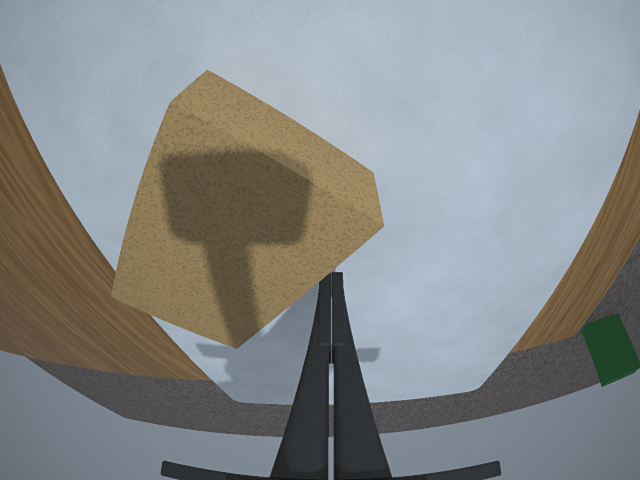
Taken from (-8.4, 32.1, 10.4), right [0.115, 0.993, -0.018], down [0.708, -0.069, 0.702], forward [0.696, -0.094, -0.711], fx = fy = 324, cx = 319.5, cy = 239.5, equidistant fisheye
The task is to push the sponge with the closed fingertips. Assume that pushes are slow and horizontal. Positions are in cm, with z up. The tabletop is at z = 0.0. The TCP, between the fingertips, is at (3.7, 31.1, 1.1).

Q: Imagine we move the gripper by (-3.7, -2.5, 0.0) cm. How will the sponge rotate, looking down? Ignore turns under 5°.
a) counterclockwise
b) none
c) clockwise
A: a

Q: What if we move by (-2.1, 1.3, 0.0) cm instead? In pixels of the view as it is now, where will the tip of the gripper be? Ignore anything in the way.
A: (356, 252)

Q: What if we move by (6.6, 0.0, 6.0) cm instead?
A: (341, 439)

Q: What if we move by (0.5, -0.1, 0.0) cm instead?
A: (329, 290)
